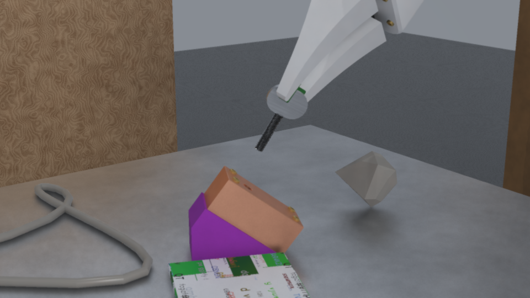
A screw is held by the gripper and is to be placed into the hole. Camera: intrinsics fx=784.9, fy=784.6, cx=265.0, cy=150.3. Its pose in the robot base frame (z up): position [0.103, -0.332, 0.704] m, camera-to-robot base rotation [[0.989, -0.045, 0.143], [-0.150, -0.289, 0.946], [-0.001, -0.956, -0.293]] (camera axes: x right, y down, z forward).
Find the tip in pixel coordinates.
(258, 149)
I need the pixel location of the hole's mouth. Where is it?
(247, 187)
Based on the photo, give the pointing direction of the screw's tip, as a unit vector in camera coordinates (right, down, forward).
[-0.48, 0.80, 0.35]
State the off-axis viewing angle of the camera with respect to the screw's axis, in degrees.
69.4°
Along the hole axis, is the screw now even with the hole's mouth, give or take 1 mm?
no
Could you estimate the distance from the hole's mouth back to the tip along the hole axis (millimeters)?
21.3 mm
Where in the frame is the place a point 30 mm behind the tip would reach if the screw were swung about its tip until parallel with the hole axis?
(286, 111)
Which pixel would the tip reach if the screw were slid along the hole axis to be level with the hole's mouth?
(238, 176)
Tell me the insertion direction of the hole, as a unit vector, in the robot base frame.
[-0.59, 0.00, -0.80]
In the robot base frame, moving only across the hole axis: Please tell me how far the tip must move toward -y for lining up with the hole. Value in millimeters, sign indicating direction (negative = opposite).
12.4
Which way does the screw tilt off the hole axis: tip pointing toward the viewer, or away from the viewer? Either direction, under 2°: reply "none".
away
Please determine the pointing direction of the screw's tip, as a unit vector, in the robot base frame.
[-0.47, 0.17, -0.87]
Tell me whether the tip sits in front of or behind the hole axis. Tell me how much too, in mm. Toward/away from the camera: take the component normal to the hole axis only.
Hard to tell from this view: somewhere between 8.0 mm behind and 21.0 mm behind. I'd look again from closer, or from another side.
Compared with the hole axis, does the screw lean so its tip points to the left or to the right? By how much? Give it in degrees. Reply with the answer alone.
right, 4.9°
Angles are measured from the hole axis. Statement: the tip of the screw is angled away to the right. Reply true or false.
true
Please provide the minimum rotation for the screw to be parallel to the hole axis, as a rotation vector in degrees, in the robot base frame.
[-8, 8, 6]
